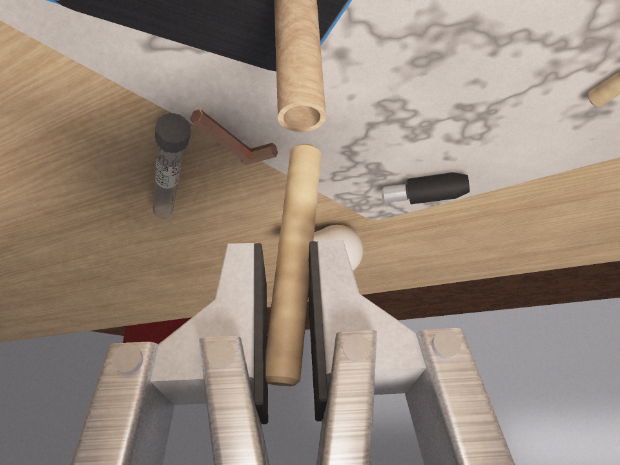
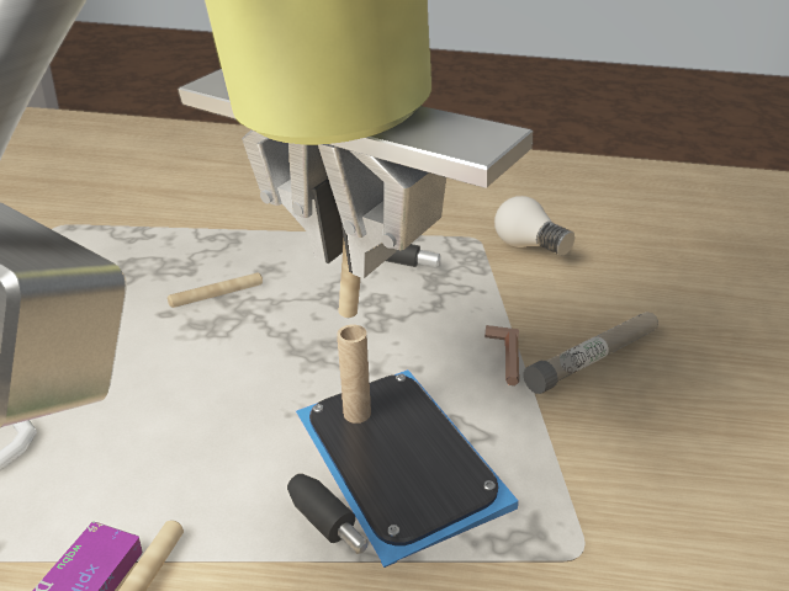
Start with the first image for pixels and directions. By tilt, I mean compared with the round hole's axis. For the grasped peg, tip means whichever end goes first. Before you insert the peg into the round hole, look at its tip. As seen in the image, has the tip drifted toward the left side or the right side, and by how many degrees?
The right side, 8 degrees
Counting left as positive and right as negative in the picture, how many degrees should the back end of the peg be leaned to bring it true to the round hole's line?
-8°
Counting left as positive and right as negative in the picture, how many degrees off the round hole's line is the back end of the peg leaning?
8°
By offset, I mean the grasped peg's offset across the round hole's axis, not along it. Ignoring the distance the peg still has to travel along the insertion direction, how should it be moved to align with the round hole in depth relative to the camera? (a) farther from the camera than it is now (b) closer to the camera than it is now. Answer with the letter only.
a
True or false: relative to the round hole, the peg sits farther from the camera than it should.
False
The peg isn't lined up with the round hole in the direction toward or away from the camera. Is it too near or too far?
Too near
